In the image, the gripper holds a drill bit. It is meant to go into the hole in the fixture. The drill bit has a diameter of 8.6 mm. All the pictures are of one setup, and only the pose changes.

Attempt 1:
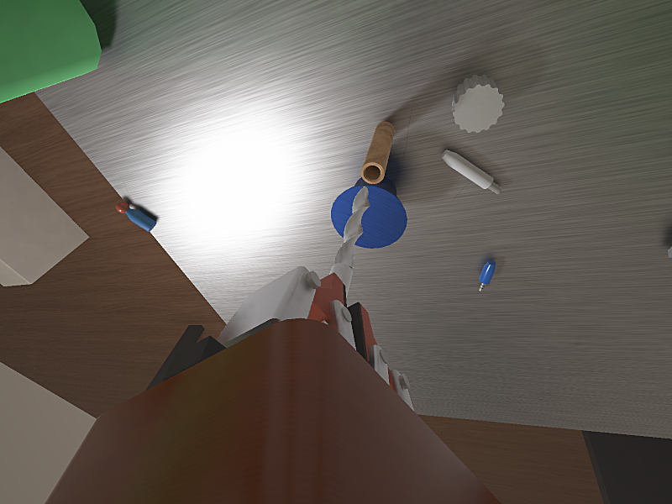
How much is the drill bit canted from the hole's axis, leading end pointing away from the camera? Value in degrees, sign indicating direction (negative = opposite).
0

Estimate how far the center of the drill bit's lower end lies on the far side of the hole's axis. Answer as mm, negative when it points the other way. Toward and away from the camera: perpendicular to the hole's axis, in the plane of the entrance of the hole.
1

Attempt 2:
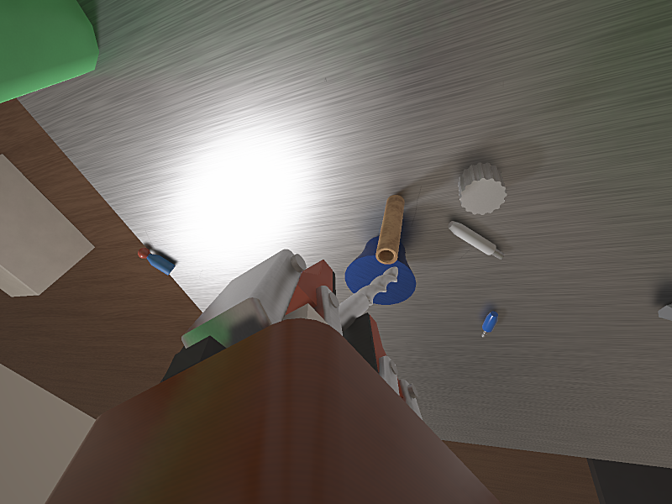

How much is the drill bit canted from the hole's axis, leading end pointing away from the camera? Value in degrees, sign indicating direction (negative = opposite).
31

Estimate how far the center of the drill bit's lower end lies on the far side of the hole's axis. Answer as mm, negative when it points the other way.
-3

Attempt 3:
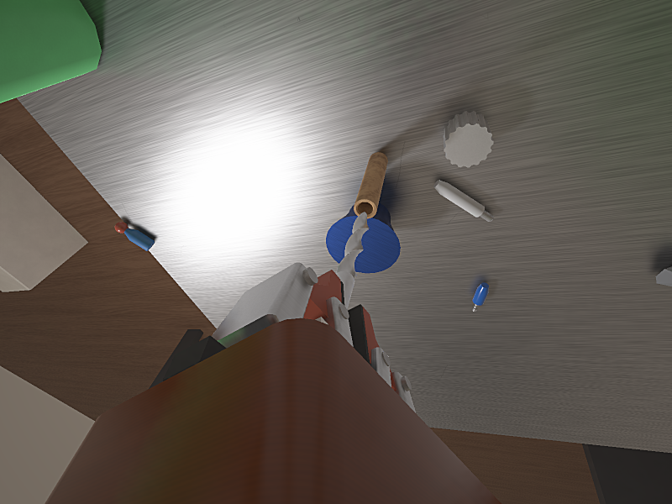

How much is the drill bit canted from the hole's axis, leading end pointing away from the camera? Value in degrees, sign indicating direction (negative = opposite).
11

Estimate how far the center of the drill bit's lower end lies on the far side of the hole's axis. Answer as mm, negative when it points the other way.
-2

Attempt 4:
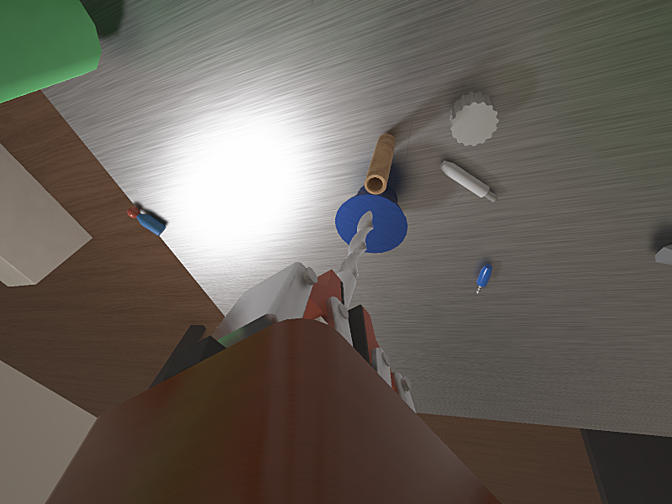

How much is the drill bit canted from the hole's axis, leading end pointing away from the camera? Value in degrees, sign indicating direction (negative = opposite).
10

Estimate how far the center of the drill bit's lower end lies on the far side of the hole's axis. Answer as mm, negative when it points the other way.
4

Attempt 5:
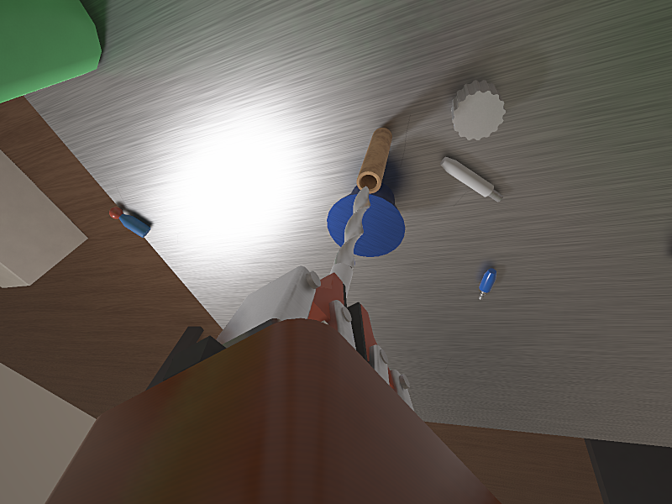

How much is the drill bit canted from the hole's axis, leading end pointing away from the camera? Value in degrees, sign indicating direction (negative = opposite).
0

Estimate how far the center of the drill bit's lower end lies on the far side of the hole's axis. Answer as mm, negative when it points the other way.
0
